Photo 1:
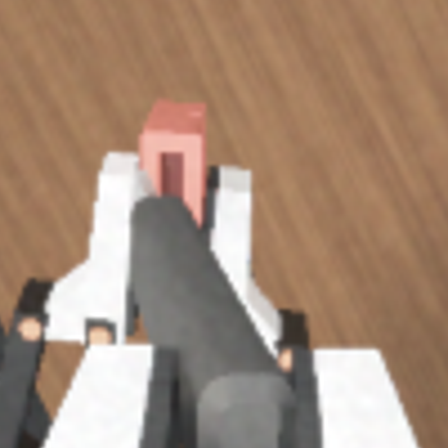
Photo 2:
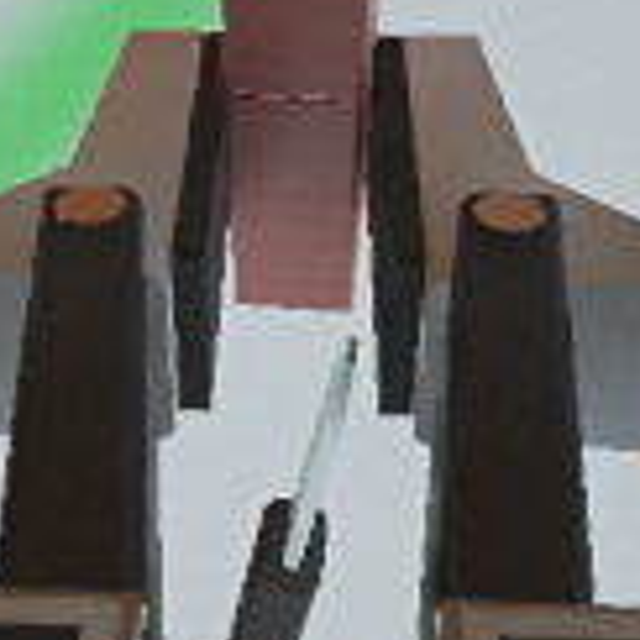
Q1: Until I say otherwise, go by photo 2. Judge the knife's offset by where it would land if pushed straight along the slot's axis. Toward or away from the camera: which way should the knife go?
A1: Toward the camera
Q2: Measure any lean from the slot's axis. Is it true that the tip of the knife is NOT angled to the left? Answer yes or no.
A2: yes
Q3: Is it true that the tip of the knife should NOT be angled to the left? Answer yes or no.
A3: no
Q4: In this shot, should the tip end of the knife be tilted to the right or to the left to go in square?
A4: It should be tilted to the left.
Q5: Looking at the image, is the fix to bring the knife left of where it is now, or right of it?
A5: The fix is to bring it left.
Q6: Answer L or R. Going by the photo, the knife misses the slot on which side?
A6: R
